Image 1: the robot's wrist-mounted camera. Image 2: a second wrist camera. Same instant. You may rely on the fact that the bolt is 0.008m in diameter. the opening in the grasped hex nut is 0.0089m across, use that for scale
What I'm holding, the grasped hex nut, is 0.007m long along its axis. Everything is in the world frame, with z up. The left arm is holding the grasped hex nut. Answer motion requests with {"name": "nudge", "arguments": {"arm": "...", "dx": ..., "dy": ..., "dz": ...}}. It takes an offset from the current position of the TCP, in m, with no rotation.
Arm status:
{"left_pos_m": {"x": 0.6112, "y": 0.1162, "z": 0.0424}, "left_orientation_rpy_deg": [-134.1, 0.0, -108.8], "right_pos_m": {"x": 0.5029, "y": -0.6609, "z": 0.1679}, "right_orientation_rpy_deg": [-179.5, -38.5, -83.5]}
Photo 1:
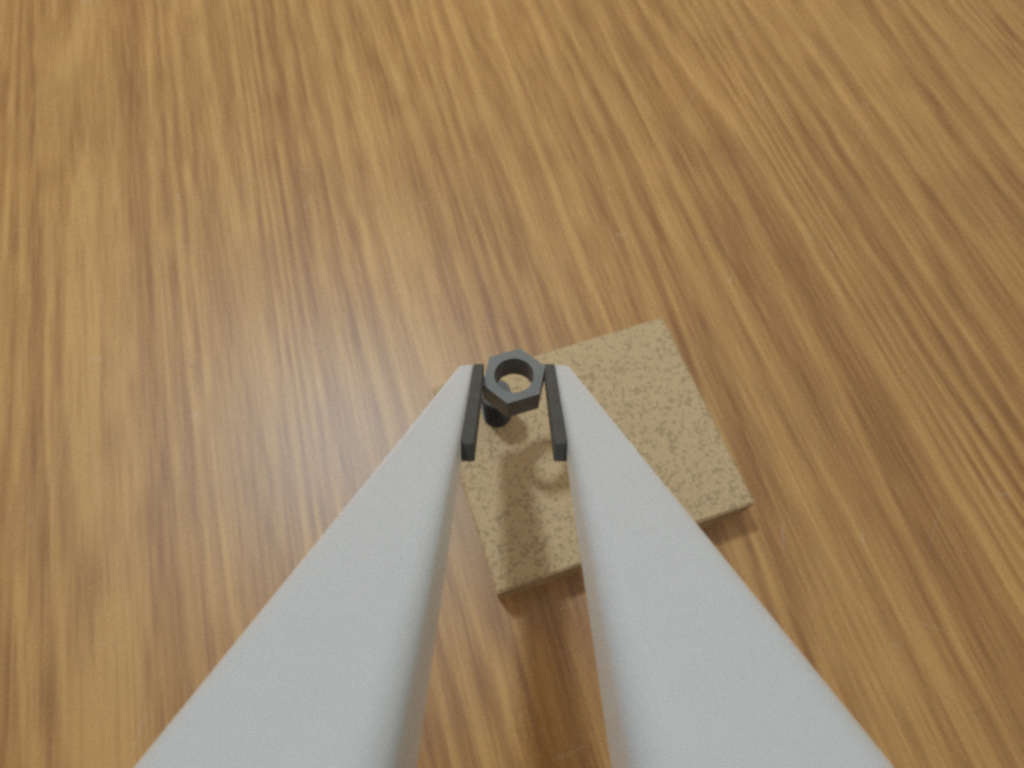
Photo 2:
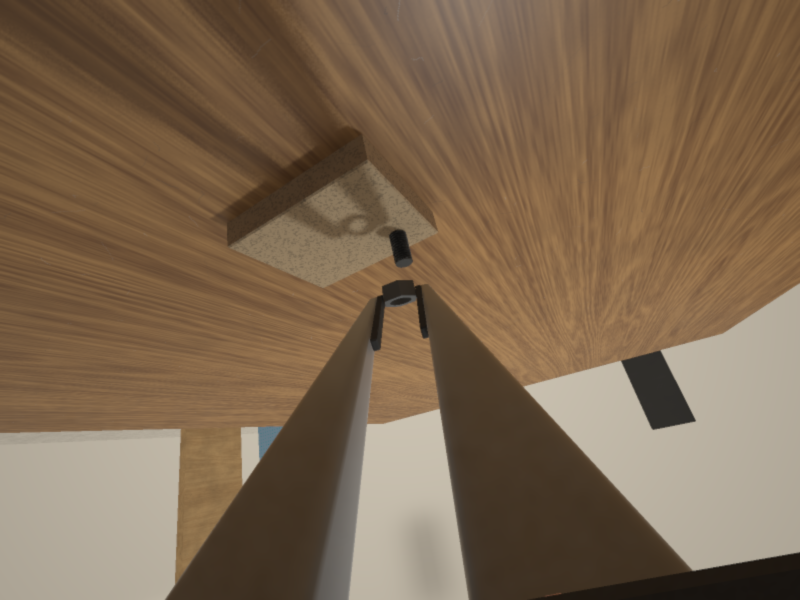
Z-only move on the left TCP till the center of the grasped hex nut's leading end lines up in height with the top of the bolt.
{"name": "nudge", "arguments": {"arm": "left", "dx": 0.0000, "dy": 0.0000, "dz": -0.0116}}
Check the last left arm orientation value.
[-134.1, 0.0, -108.8]
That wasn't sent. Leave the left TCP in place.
{"name": "nudge", "arguments": {"arm": "left", "dx": 0.0000, "dy": 0.0000, "dz": 0.0000}}
